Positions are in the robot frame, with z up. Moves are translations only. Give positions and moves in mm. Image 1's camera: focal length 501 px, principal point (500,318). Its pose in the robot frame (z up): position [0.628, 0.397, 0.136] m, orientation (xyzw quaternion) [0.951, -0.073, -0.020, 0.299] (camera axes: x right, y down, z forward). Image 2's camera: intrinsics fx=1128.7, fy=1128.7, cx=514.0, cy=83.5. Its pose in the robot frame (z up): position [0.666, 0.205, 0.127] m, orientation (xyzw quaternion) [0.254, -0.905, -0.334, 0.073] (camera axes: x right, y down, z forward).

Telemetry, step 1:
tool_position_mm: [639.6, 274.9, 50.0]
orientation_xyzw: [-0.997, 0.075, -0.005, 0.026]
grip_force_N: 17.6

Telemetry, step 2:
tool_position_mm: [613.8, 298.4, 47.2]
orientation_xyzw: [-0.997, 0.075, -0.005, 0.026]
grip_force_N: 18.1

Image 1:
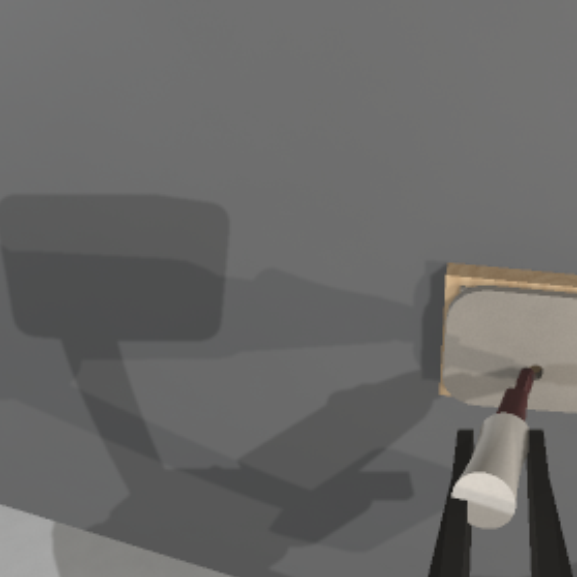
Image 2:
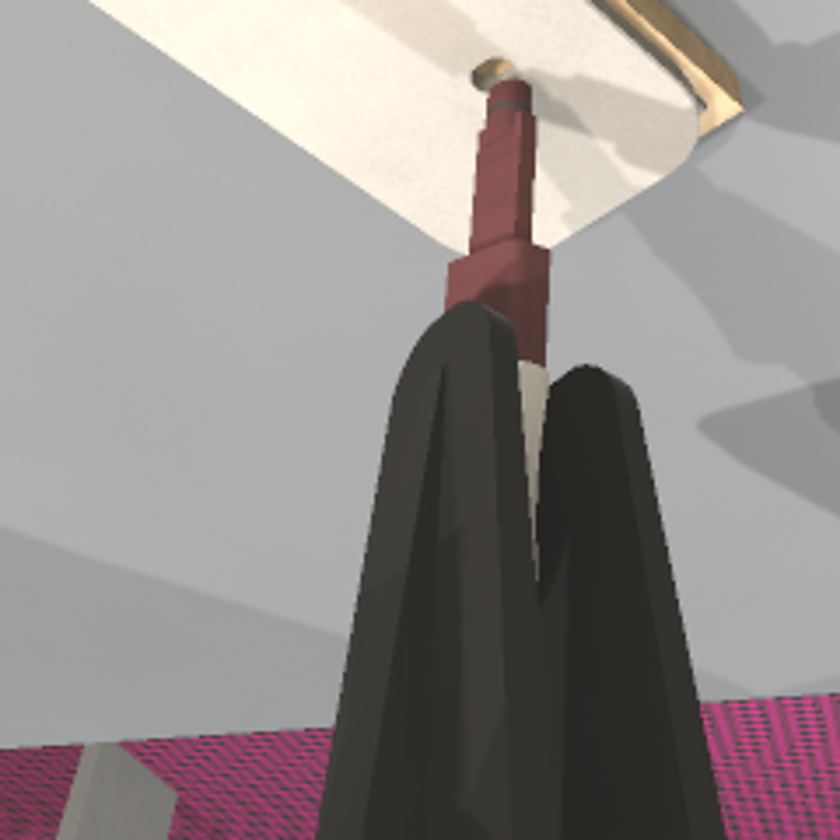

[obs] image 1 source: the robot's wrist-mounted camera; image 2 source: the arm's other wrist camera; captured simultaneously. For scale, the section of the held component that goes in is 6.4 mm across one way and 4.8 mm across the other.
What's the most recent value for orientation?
[-0.997, 0.075, -0.005, 0.026]

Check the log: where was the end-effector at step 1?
[639.6, 274.9, 50.0]

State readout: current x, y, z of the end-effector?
[613.8, 298.4, 47.2]
